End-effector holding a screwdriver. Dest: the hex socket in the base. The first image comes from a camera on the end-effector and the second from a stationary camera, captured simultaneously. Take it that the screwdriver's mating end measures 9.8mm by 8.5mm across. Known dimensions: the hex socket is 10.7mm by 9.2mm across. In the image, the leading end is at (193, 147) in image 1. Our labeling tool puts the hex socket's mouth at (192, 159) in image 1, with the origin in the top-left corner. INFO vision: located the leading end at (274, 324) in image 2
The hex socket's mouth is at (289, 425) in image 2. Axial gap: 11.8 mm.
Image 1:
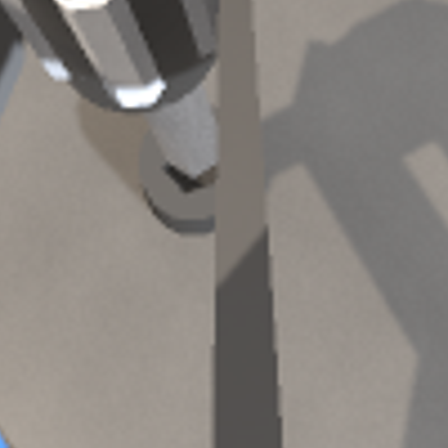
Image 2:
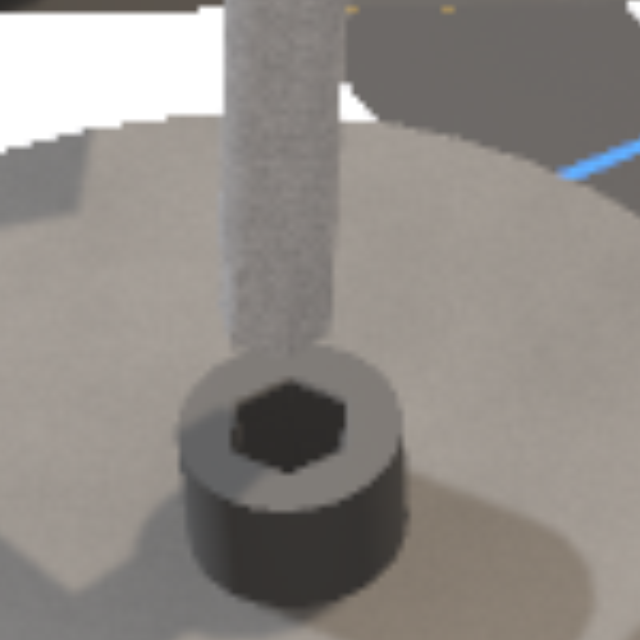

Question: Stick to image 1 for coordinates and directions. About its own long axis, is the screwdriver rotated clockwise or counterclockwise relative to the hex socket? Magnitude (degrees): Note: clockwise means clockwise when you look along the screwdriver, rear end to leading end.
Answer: Counterclockwise, 14.0°

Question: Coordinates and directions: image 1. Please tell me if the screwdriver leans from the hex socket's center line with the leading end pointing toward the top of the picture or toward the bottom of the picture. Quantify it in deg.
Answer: Up, 1.0°

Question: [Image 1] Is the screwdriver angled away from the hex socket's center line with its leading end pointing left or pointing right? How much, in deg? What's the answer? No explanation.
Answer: Right, 5.0°
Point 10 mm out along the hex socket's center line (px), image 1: (191, 143)
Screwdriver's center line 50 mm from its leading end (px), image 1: (153, 53)
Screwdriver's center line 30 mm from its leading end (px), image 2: (283, 57)
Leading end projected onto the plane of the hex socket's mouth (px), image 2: (282, 418)
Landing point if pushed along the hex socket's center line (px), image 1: (195, 165)

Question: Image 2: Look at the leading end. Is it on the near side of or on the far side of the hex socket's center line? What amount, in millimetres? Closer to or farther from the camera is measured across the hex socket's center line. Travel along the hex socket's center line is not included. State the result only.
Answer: Far side, 0.9 mm
